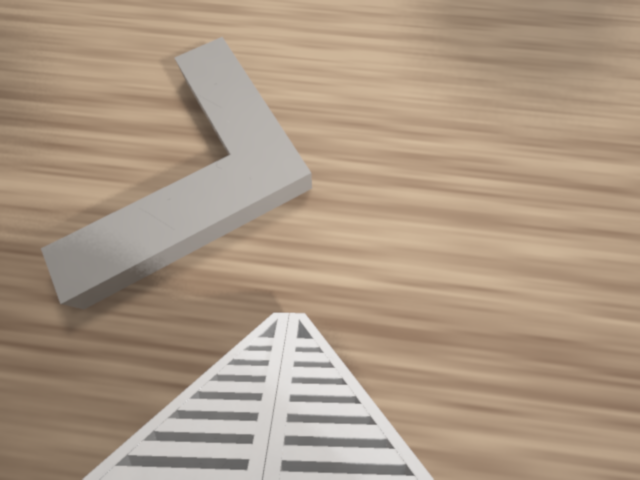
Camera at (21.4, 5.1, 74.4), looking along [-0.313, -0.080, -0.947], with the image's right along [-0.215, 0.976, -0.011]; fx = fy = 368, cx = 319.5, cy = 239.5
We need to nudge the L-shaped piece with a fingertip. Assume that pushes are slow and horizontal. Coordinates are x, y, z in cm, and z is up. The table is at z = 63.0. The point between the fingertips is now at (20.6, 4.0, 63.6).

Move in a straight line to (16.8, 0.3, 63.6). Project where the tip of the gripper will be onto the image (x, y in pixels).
(208, 185)

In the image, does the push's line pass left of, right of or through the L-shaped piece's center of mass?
Through it

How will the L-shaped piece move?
It slides along with almost no turn.
